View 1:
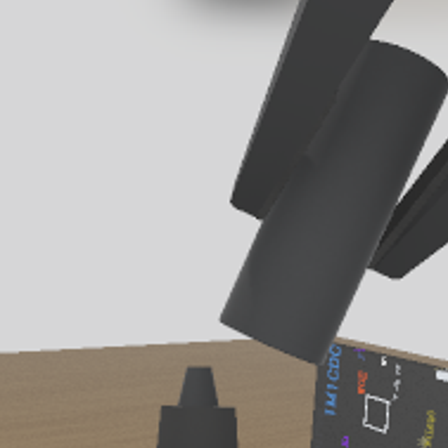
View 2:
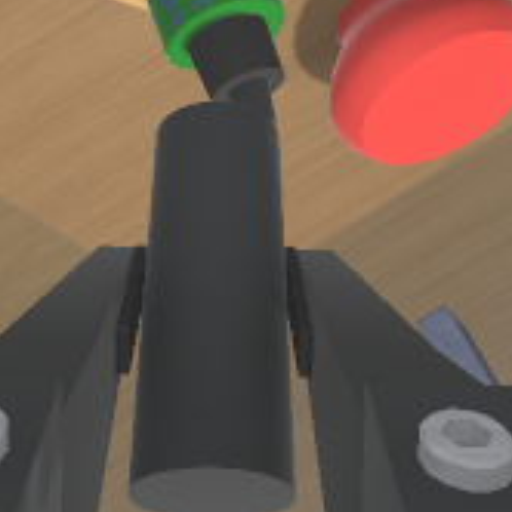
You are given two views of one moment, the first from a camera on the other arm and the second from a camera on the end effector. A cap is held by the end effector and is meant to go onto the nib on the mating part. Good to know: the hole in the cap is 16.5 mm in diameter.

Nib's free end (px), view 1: [199, 366]
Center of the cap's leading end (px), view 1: [269, 343]
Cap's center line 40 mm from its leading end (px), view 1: [368, 123]
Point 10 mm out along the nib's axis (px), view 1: [200, 313]
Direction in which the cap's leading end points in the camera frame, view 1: [-0.40, 0.91, 0.09]
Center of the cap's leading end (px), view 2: [217, 138]
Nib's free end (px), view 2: [263, 125]
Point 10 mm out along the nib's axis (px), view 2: [285, 179]
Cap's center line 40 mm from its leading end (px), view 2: [213, 409]
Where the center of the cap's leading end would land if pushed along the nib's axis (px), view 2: [209, 115]
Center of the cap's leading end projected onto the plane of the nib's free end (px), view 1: [269, 366]

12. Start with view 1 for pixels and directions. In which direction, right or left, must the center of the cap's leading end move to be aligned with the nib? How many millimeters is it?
Left, 12 mm

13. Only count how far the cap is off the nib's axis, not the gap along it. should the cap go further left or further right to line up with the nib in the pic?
further left

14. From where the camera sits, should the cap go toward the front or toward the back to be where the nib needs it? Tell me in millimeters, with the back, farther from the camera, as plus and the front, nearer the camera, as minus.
+9 mm

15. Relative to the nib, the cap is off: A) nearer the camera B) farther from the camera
A

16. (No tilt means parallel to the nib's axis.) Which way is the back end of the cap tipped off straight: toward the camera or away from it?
The back end is tipped toward the camera.

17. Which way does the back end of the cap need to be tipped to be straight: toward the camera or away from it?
The back end needs to be tipped away from the camera.

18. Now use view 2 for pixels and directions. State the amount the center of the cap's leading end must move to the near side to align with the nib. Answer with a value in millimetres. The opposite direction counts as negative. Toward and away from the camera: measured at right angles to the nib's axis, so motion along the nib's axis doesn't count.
-13

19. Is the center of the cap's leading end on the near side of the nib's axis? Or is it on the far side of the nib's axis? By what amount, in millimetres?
Near side, 13 mm
